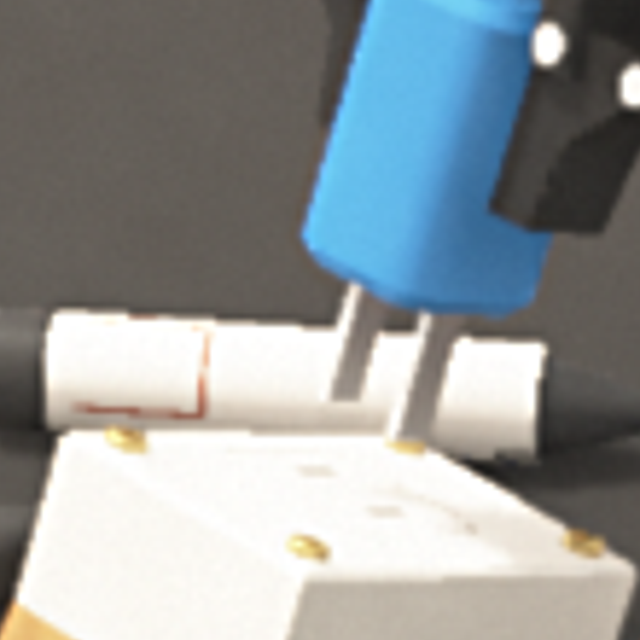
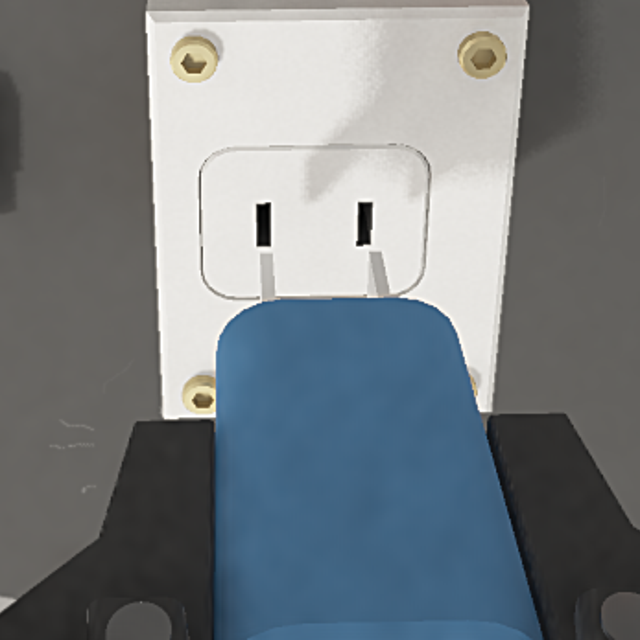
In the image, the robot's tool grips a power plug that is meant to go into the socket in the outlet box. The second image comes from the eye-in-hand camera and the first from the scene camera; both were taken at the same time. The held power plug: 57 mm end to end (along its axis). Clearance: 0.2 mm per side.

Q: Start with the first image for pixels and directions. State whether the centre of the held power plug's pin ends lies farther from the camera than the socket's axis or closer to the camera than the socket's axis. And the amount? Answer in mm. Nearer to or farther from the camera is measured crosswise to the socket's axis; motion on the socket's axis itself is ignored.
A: 0.0 mm
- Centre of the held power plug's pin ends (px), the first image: (372, 421)
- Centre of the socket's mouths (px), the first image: (351, 491)
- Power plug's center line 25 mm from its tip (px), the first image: (427, 235)
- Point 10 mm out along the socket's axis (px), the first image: (373, 418)
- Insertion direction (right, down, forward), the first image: [-0.30, 0.91, 0.28]
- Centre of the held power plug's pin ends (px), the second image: (320, 272)
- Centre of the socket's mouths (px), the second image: (314, 224)
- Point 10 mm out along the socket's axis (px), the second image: (320, 274)
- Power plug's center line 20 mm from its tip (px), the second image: (335, 396)
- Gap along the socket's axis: 9.5 mm
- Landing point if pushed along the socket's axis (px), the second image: (314, 224)
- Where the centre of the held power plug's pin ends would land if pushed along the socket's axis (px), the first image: (351, 491)
